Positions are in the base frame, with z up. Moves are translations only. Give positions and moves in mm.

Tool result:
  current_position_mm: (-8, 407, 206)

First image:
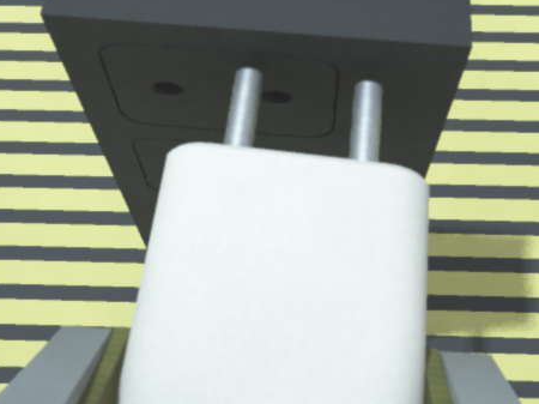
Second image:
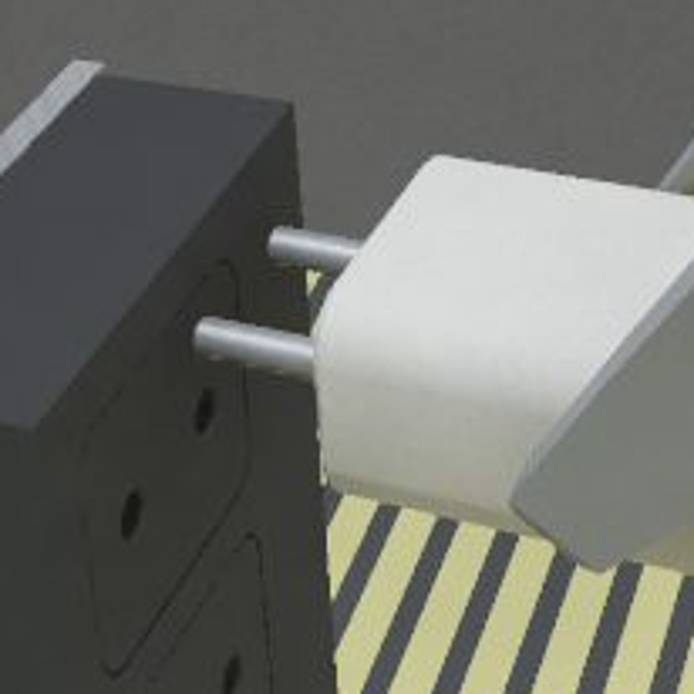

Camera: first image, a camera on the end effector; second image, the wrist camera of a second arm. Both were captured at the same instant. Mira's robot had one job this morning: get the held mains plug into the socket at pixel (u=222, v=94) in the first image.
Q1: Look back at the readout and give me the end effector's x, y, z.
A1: (-8, 407, 206)
